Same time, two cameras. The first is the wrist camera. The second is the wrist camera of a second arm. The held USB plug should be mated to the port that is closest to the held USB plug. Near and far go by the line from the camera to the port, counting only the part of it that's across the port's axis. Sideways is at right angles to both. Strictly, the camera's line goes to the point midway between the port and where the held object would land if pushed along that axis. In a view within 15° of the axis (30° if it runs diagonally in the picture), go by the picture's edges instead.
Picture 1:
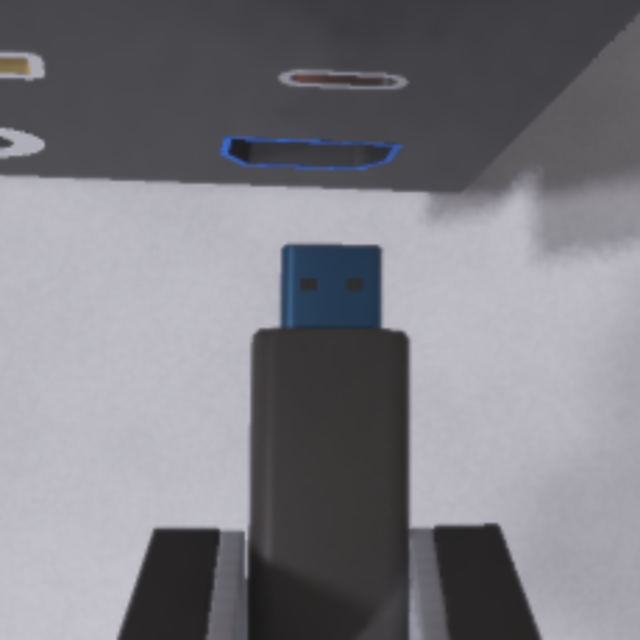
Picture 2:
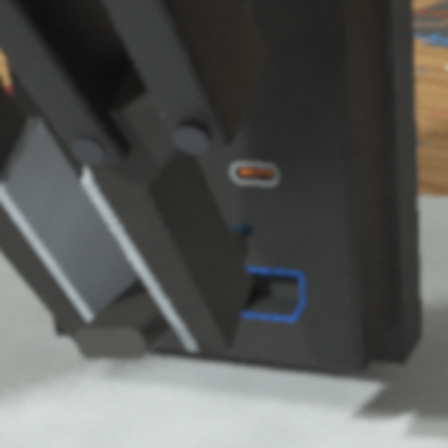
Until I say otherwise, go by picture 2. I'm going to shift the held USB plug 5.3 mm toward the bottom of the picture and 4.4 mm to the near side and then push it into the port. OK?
No. That move goes the wrong way. Roll the held USB plug 7° clockwise, as seen from its tail end. Shift the held USB plug 5.3 mm toward the top of the picture and 4.4 mm to the near side. Then guide it straight in.
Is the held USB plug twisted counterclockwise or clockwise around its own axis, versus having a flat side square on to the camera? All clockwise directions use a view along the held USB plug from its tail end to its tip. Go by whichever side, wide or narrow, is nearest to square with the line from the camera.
clockwise
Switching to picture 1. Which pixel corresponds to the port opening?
(343, 79)
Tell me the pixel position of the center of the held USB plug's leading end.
(332, 246)
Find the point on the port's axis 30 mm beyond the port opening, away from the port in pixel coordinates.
(339, 465)
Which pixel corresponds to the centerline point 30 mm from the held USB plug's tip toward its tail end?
(328, 619)
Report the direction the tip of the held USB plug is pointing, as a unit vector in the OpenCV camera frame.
[0.01, -0.98, 0.22]
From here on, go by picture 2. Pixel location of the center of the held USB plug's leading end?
(233, 230)
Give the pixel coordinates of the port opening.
(254, 173)
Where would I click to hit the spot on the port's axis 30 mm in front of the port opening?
(186, 232)
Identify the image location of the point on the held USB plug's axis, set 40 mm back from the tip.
(131, 324)
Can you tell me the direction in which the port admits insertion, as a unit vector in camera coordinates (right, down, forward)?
[0.40, -0.45, 0.80]
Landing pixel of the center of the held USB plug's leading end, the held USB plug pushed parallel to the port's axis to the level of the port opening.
(258, 207)
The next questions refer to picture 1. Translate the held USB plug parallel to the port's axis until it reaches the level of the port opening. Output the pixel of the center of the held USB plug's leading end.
(333, 102)
